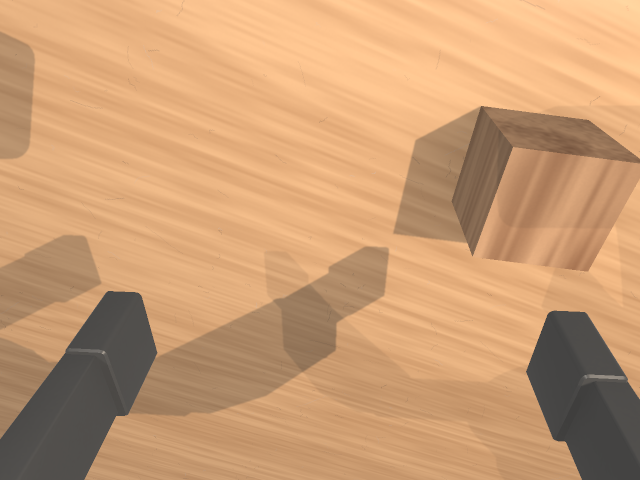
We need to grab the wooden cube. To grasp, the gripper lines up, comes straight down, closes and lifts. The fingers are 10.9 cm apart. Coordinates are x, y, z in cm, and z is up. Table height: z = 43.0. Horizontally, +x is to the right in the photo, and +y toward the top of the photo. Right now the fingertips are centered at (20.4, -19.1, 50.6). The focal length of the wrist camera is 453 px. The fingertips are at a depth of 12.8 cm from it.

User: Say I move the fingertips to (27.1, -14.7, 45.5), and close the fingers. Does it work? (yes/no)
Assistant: yes

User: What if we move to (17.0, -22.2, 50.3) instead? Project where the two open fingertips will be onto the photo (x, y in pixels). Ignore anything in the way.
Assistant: (74, 380) and (399, 398)

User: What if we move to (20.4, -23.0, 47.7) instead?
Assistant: (198, 344) and (482, 358)

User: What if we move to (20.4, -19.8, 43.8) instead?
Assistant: (214, 222) and (475, 232)

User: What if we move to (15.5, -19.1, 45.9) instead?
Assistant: (72, 230) and (358, 241)

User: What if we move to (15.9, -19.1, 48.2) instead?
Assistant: (49, 267) and (371, 281)

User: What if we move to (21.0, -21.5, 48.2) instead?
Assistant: (205, 327) and (511, 341)
